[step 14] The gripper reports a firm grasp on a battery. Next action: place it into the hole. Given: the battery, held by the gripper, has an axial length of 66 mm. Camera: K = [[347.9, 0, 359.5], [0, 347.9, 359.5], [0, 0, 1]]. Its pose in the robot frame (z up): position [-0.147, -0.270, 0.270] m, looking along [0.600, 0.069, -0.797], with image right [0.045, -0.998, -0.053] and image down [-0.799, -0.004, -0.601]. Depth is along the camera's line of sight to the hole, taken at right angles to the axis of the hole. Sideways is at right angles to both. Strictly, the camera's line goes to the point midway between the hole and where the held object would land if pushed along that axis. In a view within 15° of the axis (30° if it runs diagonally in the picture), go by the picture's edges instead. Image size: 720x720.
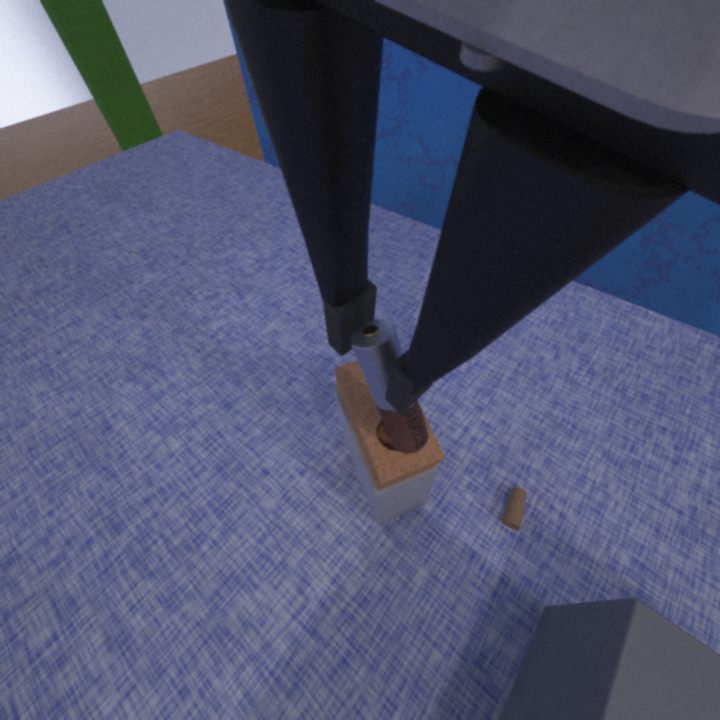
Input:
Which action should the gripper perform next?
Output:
Swing the battery's back end 28 degrees right and 14 degrees to the near side, pivoting on its tip. Move the battery 8 mm left and 1 mm to the far side. Then guide it straight in.
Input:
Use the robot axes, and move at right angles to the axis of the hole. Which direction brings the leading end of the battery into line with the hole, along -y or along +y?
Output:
+y
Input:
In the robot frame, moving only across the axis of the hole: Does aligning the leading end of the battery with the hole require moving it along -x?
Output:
no
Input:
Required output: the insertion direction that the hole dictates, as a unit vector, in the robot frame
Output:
[0.17, 0.07, -0.98]
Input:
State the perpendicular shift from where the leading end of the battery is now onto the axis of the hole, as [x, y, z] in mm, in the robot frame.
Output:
[4.4, 6.4, 1.2]
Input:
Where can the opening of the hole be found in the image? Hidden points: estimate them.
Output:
(395, 431)
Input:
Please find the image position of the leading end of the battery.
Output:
(409, 438)
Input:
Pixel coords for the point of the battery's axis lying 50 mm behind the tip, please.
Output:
(382, 361)
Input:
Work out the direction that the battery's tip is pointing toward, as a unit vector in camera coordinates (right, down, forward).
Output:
[0.31, 0.75, 0.59]
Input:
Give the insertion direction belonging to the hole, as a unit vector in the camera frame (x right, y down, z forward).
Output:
[-0.01, 0.46, 0.89]
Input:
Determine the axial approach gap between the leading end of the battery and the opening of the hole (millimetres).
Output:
6 mm
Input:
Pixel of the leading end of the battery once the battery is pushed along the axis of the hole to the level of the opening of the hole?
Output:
(408, 440)
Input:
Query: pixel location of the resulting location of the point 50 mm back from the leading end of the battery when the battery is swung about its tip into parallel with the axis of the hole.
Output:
(429, 402)
